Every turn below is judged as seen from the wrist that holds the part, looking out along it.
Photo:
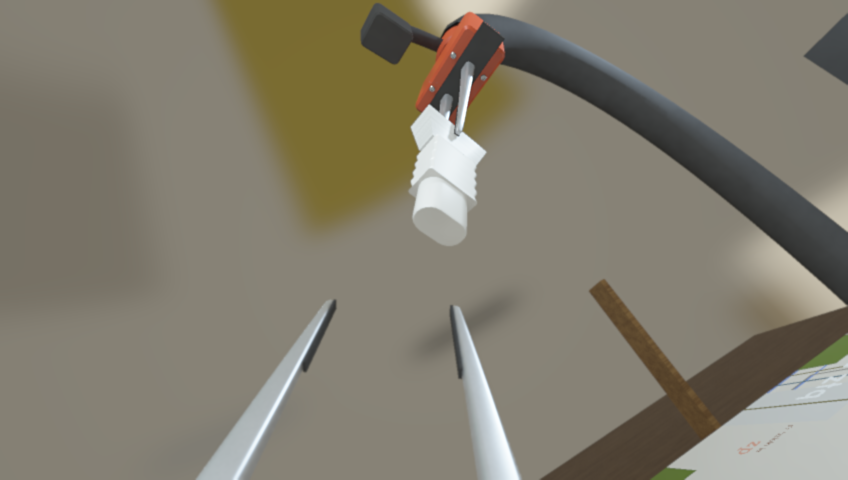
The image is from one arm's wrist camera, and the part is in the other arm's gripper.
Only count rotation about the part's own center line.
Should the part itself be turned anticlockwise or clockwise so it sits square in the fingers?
Clockwise
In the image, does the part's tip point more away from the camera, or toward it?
Toward
